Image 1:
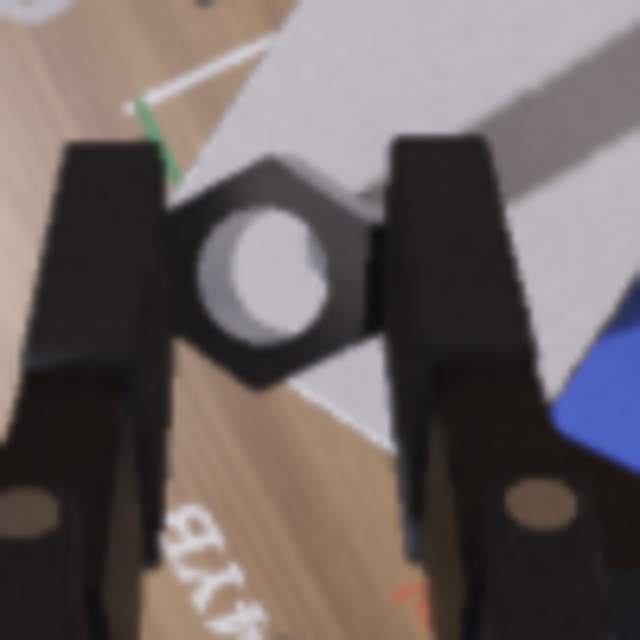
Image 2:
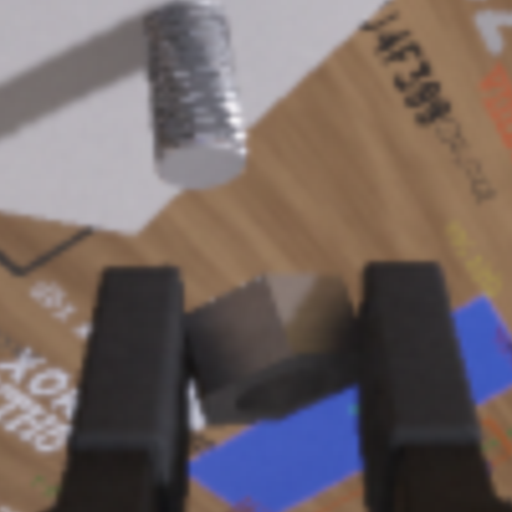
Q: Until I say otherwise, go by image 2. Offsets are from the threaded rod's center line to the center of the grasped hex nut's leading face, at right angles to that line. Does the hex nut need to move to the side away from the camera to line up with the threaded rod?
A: Yes
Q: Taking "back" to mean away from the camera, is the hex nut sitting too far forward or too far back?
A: too far forward
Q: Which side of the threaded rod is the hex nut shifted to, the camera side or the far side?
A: The camera side, 1 mm.
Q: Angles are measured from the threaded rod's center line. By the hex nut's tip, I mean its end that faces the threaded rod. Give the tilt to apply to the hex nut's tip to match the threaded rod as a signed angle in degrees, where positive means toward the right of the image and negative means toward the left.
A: +10°
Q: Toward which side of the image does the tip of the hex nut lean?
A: Left
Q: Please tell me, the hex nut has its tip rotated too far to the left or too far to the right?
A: Too far to the left.
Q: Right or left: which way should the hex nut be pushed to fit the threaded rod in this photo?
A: It should be pushed to the left.
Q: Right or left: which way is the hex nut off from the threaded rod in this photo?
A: It's off to the right.
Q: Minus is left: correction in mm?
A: -5 mm
